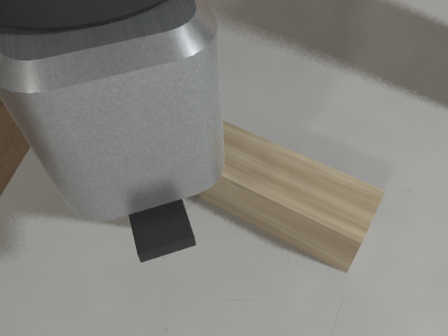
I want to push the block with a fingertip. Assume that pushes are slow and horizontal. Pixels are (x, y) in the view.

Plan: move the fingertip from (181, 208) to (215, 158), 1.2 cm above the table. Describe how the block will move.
It slides, and turns clockwise by about 25° (seen from above).
